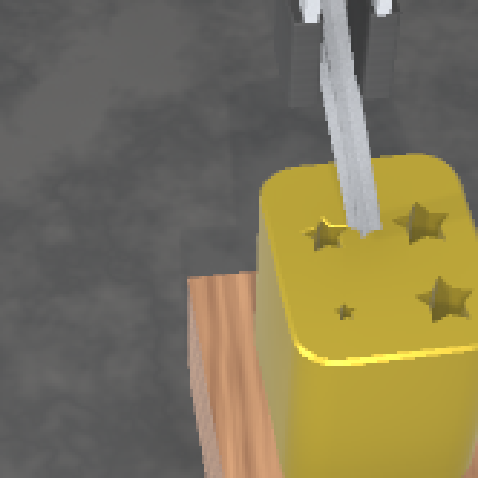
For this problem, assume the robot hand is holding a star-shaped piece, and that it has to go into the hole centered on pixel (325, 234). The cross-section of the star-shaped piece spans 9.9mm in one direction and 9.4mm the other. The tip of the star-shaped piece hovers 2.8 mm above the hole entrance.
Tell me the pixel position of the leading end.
(366, 224)
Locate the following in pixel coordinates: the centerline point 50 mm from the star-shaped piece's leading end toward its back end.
(344, 100)
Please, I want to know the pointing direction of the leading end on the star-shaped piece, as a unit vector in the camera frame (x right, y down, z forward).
[0.23, 0.53, 0.82]
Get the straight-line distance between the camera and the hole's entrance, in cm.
45.1 cm
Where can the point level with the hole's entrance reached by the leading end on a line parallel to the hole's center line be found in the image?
(365, 231)
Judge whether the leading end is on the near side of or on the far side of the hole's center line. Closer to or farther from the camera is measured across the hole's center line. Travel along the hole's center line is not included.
far side
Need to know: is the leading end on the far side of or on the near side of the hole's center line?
far side
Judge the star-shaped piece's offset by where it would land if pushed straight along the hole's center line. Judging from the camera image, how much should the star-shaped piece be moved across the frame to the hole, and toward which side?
11 mm toward the left
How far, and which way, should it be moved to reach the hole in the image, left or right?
11 mm left
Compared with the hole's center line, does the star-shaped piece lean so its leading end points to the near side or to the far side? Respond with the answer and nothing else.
far side
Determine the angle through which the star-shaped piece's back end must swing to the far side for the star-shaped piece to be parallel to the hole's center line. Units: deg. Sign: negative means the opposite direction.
4
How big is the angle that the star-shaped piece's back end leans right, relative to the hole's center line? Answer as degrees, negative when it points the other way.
-11
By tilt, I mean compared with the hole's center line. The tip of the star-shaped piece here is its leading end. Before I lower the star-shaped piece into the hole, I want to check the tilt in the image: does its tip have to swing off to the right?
No
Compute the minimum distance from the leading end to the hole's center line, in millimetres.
12 mm
